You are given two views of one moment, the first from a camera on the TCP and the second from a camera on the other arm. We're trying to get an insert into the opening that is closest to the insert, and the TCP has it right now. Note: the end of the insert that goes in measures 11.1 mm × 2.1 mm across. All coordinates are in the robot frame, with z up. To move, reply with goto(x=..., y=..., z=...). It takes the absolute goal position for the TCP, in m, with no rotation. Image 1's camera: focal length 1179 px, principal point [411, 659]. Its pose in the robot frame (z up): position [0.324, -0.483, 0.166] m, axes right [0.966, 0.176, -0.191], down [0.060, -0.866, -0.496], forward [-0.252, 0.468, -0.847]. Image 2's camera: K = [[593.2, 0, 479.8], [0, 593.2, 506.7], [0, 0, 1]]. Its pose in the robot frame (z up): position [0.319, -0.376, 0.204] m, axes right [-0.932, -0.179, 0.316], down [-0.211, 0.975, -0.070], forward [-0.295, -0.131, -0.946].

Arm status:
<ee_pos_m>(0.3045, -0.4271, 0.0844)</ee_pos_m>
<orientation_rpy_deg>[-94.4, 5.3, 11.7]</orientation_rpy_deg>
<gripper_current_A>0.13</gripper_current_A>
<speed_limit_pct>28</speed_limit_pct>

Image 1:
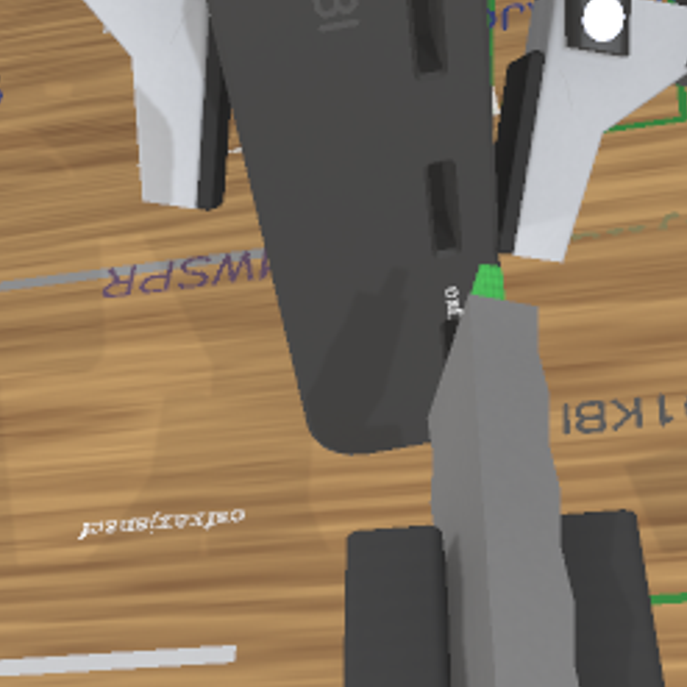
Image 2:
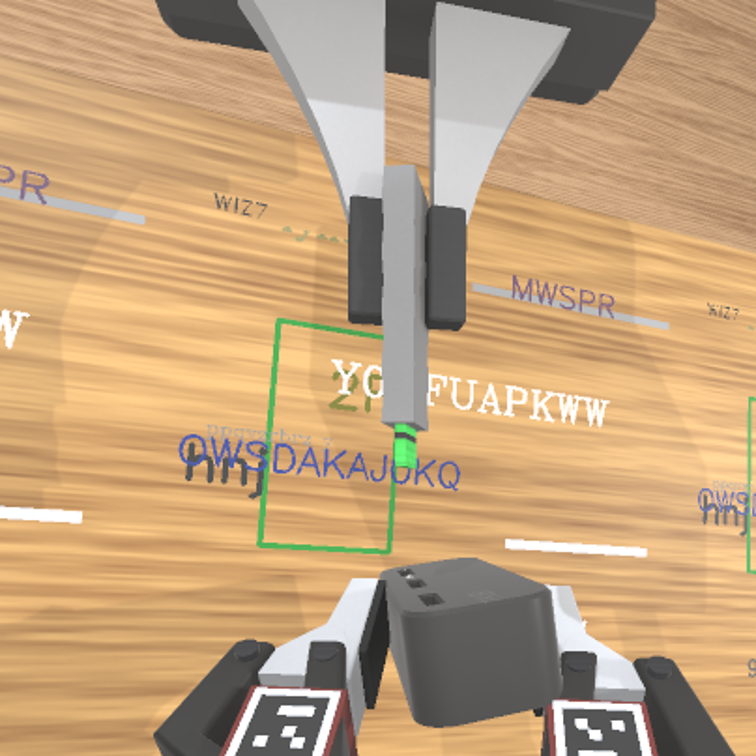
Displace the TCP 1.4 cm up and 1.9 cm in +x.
goto(x=0.3235, y=-0.4271, z=0.0984)
